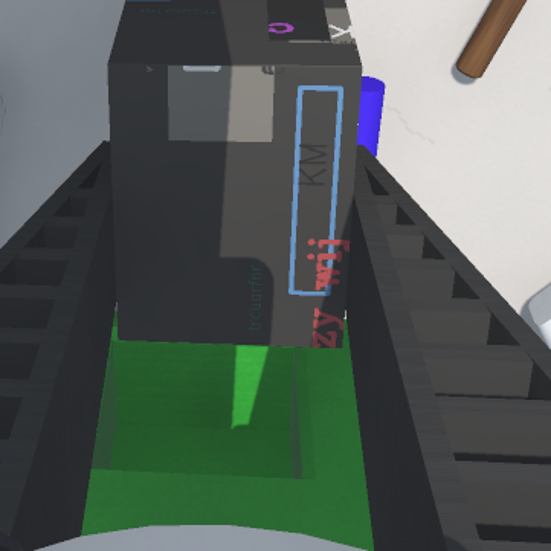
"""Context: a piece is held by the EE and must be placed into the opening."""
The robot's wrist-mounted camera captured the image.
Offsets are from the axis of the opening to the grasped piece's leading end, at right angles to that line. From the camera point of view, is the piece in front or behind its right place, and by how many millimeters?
In front, 4.5 mm
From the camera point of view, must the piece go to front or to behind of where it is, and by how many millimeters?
To behind, 4.5 mm
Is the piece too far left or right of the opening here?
right
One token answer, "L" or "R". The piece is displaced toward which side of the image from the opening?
R
